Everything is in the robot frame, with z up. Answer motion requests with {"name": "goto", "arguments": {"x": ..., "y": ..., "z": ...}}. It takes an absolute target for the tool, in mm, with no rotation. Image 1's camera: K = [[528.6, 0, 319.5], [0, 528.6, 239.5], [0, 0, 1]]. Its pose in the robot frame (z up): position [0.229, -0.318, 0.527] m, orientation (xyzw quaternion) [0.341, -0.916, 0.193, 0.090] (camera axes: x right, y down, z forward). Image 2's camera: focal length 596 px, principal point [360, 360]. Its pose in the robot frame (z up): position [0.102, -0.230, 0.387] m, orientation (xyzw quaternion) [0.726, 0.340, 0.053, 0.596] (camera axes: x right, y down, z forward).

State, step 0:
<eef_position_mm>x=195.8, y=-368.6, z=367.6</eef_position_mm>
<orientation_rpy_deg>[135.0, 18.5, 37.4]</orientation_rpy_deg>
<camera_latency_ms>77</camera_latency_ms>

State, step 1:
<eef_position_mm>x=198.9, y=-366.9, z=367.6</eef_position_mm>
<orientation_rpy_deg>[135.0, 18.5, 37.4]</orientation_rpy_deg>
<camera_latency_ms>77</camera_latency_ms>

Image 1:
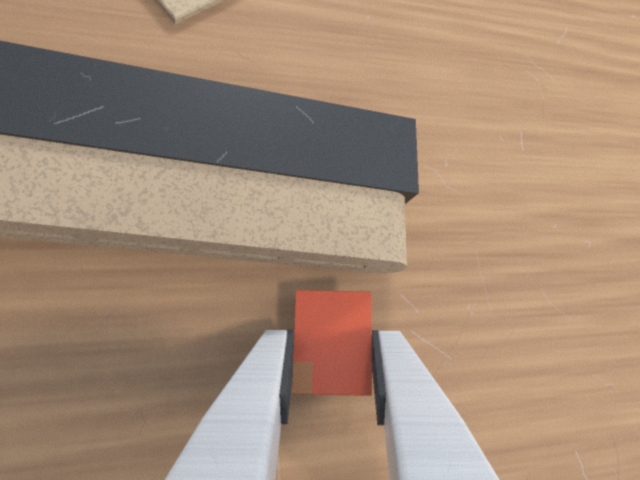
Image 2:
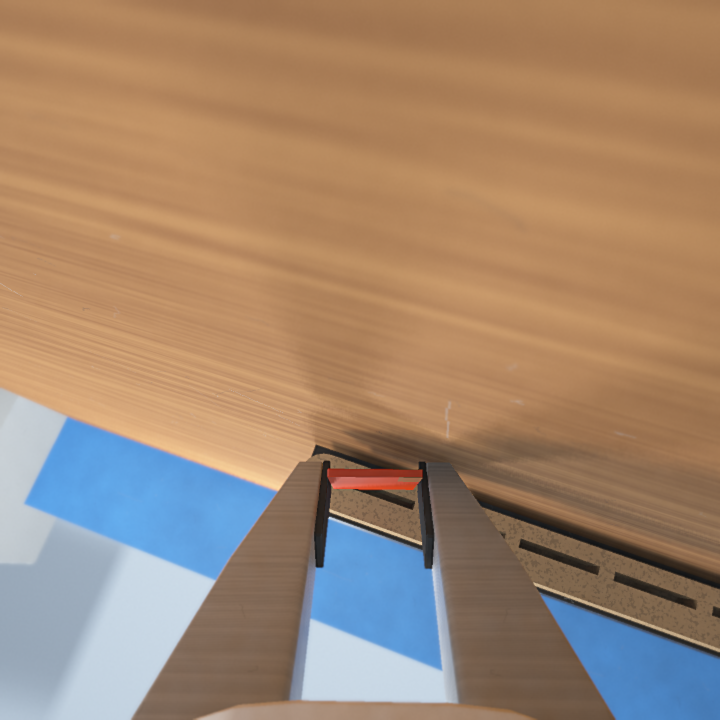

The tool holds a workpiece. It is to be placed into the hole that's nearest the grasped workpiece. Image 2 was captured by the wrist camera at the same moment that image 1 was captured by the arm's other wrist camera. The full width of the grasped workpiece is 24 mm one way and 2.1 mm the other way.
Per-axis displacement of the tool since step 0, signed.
x=3.1, y=1.7, z=0.0

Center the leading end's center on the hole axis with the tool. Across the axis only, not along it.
{"name": "goto", "arguments": {"x": 200.1, "y": -366.0, "z": 368.3}}
